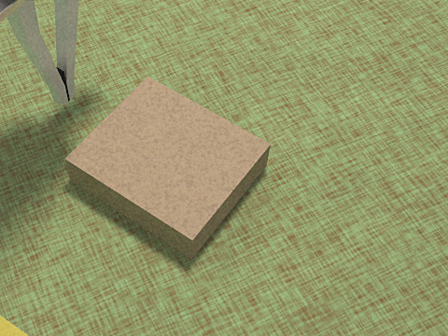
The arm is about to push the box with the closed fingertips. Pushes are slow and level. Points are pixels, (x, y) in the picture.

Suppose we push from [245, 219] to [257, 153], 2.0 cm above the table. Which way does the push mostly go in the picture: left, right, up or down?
up

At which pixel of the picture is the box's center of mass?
[168, 162]

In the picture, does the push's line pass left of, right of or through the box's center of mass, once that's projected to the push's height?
Right of it

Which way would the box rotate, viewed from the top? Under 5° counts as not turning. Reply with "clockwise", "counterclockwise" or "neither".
counterclockwise
